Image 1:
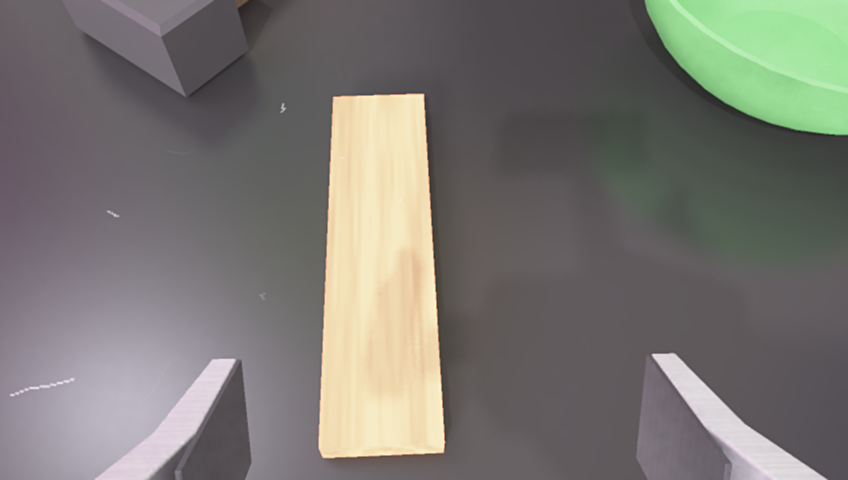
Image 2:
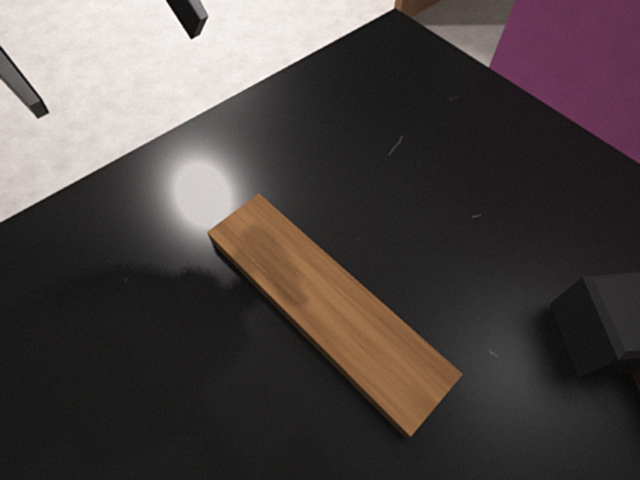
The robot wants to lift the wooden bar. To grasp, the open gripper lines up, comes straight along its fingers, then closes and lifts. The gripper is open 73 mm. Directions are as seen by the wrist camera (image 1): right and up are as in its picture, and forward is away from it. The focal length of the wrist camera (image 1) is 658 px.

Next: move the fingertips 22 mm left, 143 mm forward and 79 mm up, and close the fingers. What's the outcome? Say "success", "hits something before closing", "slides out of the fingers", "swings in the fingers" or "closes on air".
closes on air

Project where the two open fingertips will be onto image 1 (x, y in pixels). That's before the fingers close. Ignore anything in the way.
(288, 123) and (469, 121)

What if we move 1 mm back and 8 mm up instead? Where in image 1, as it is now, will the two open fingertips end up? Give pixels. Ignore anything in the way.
(245, 368) and (642, 363)

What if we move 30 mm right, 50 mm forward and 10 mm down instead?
(412, 399) and (691, 395)

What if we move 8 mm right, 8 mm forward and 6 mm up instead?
(299, 369) and (669, 365)

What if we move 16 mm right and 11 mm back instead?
(326, 428) and (756, 422)
